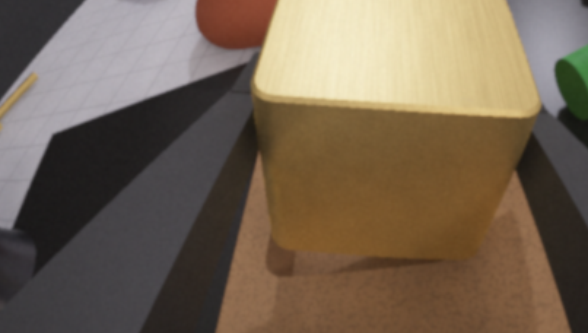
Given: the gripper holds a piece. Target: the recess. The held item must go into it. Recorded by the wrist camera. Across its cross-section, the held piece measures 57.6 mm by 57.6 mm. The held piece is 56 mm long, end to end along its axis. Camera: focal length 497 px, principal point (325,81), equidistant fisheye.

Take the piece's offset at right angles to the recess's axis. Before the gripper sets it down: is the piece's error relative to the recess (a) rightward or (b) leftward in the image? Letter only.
a
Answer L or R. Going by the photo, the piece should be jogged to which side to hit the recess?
L
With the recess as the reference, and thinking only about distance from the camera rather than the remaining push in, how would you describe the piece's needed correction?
Further from the camera
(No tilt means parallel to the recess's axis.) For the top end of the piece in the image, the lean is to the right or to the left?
right
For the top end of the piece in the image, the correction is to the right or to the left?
left
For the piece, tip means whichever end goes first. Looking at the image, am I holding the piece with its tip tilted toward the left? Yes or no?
Yes
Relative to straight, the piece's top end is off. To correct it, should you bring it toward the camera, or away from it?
away
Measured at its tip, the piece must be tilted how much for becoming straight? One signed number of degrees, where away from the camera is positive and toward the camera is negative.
-7.8°
